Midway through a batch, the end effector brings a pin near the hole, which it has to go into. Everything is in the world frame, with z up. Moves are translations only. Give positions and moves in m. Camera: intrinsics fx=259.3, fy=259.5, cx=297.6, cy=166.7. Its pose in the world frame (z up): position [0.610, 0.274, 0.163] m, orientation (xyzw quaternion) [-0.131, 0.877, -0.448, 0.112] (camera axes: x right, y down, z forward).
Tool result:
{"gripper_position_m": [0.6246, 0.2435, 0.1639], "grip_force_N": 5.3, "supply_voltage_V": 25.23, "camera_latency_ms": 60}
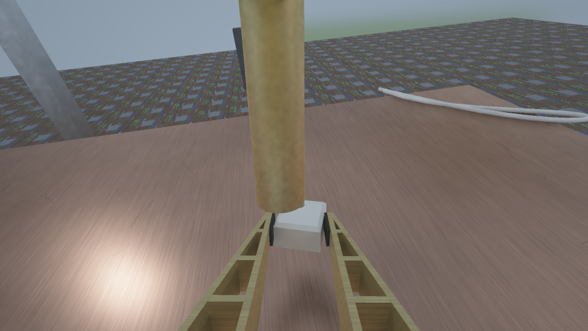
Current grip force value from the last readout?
5.3 N

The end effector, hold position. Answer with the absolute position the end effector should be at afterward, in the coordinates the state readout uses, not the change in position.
[0.6246, 0.2435, 0.1639]
